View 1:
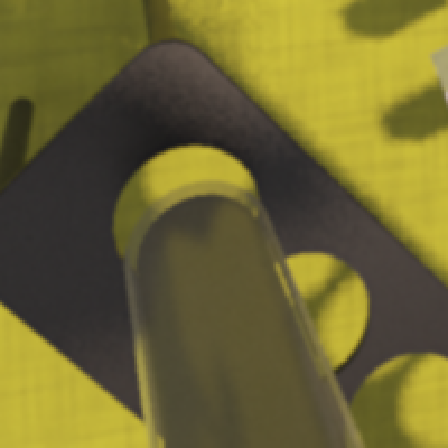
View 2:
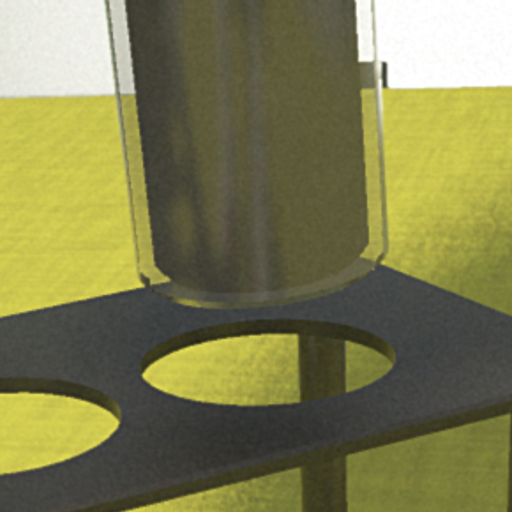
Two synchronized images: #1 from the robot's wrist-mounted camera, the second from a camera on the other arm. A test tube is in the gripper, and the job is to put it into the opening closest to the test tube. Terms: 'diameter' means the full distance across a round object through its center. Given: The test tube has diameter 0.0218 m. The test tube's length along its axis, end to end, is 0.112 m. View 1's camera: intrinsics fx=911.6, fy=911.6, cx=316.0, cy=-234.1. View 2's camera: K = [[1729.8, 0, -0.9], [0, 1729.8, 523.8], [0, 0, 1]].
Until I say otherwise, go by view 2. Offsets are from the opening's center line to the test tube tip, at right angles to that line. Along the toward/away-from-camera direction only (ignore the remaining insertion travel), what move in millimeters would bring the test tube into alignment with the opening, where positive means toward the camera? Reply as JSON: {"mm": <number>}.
{"mm": -1}
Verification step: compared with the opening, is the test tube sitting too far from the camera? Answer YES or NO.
NO
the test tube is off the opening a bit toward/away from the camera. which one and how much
toward, 1 mm
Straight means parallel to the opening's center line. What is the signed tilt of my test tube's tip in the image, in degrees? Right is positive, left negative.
3°
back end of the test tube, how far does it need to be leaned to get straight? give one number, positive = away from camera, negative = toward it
+2°
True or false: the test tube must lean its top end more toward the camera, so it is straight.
False
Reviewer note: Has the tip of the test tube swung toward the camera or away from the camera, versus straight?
The tip has swung 2° away from the camera.
